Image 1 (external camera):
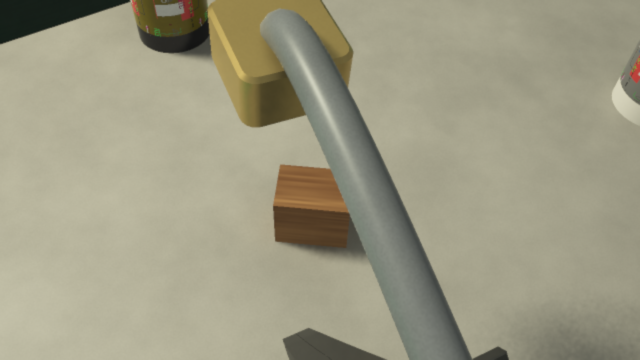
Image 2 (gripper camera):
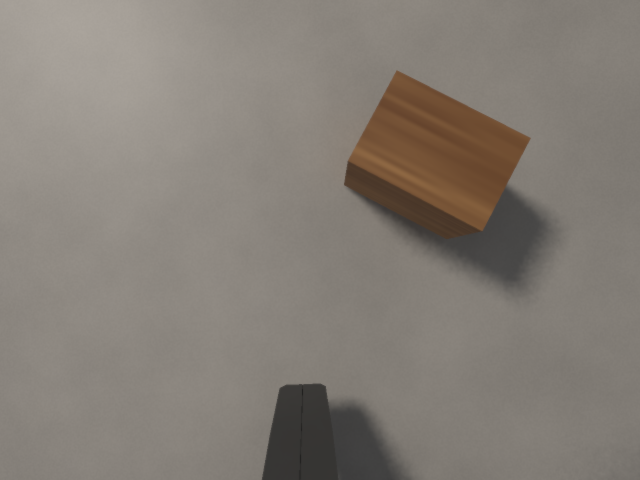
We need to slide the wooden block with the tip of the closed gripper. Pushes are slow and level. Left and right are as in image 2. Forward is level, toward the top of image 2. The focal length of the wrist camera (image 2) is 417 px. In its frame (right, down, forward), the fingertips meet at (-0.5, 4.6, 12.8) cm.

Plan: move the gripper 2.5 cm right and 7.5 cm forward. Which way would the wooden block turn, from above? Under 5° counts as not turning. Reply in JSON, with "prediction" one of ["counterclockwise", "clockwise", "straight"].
{"prediction": "clockwise"}

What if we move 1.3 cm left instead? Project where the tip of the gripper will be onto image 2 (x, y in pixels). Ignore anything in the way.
(262, 389)
